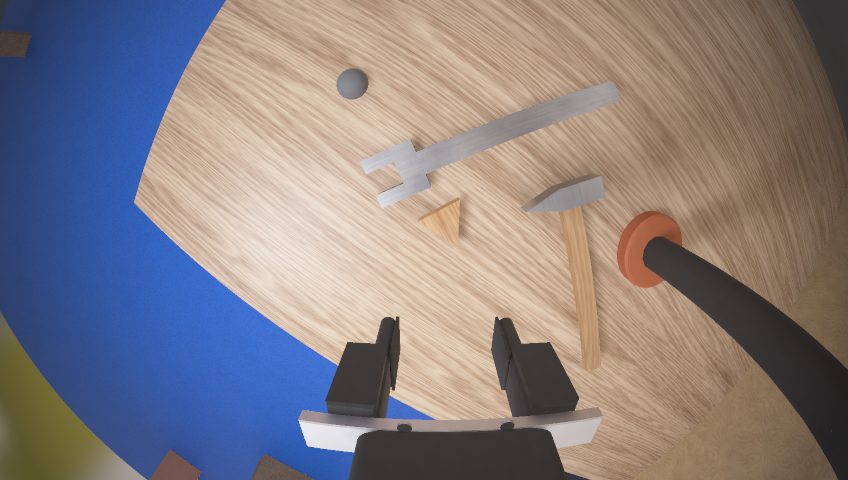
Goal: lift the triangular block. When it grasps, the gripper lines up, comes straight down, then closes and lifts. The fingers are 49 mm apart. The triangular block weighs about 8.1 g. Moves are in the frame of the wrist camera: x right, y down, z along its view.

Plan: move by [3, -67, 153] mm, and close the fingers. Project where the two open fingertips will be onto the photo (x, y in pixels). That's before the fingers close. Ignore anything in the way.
[413, 221] and [463, 221]

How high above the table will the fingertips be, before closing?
7 mm

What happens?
It's held firmly, and lifts cleanly.

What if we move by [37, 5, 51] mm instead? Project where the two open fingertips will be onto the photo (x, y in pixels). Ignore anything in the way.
[460, 319] and [529, 317]

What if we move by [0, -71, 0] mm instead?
[399, 196] and [494, 198]

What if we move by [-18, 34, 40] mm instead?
[378, 364] and [452, 366]

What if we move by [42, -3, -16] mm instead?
[484, 335] and [577, 330]

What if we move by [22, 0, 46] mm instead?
[437, 314] and [510, 313]

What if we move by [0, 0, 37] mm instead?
[404, 317] and [481, 317]

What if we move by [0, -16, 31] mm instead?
[403, 294] and [483, 294]

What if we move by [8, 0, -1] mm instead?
[416, 333] and [508, 333]
